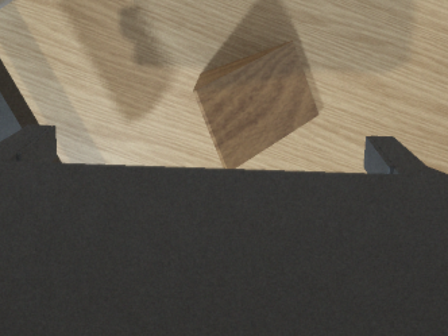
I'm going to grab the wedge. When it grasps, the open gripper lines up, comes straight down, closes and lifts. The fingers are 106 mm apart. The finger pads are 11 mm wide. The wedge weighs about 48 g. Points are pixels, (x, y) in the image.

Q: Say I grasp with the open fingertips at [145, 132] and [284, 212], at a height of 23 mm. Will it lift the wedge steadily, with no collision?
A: No
